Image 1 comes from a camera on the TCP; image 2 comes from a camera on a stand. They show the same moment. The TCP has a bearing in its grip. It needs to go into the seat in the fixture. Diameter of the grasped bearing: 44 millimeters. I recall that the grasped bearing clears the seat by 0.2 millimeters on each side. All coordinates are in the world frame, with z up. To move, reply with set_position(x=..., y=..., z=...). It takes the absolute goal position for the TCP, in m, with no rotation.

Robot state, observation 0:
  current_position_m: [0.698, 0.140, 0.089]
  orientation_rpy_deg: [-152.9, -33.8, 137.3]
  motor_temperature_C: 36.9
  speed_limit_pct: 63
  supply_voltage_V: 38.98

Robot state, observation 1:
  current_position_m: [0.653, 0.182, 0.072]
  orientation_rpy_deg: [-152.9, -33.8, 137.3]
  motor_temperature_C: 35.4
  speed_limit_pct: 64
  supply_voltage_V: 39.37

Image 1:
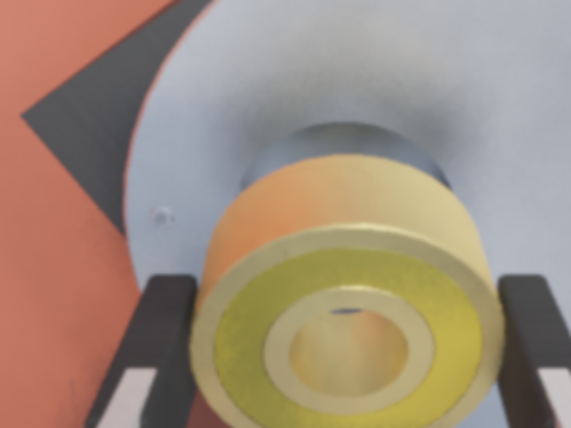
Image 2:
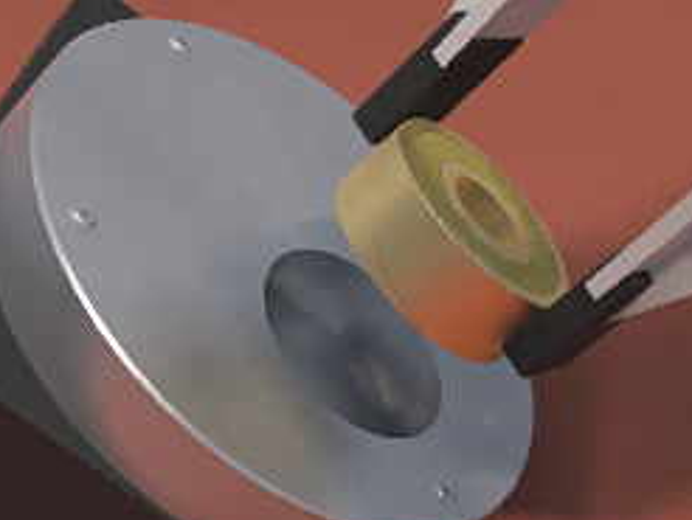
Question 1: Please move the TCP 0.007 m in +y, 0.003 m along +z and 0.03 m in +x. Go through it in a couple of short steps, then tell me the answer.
Now at [0.653, 0.182, 0.072]
Move by [0.030, 0.007, 0.003]
x: 0.653 + 0.030 = 0.683
y: 0.182 + 0.007 = 0.189
z: 0.072 + 0.003 = 0.075
=> set_position(x=0.683, y=0.189, z=0.075)
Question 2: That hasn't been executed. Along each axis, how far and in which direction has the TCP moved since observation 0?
[-0.045, 0.042, -0.017]
